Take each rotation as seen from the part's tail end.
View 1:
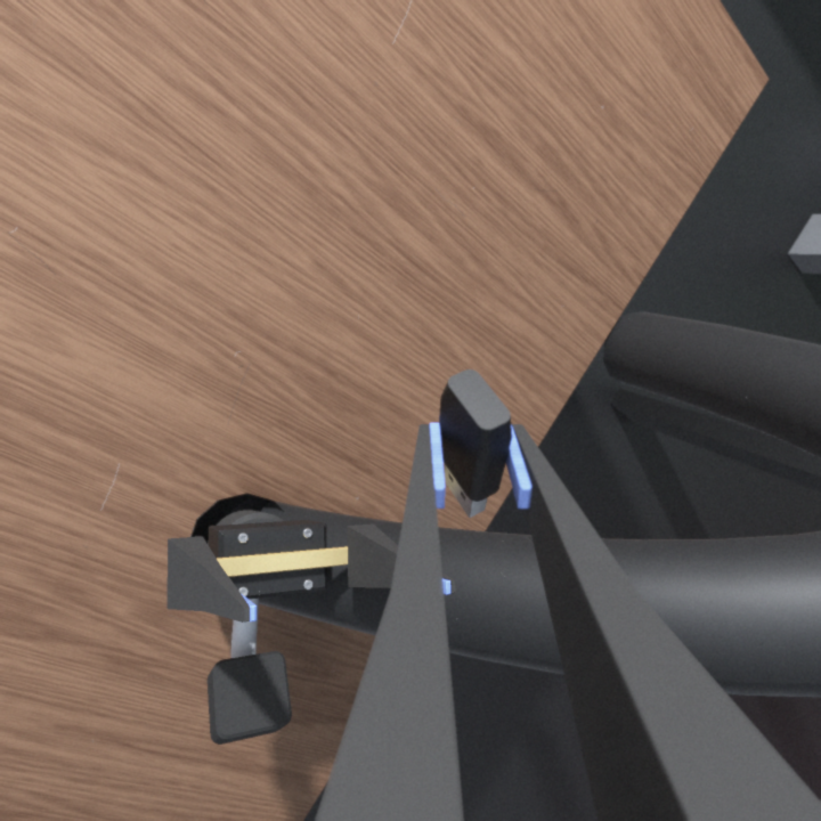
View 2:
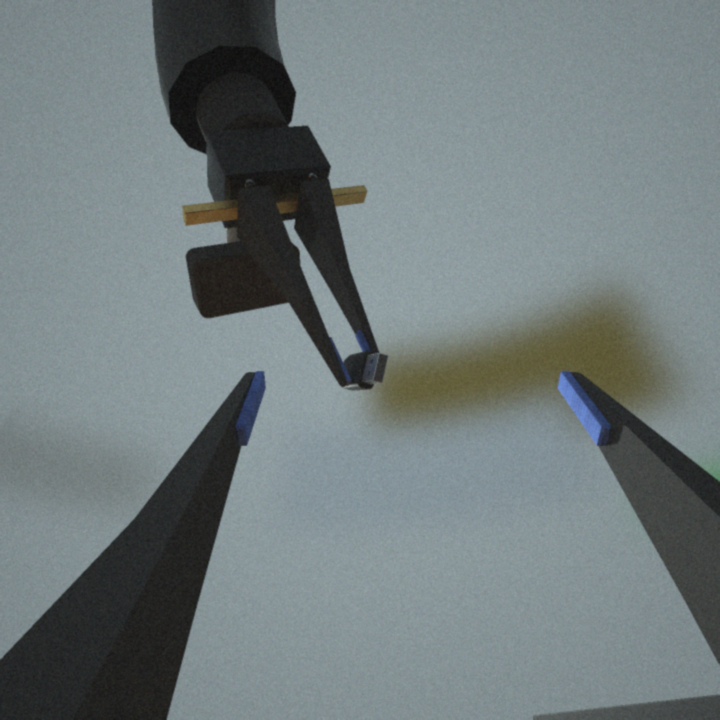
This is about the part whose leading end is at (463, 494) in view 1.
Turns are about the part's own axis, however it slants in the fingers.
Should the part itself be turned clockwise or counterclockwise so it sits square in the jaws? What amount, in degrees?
Clockwise, 29°
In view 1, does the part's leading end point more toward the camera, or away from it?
Away
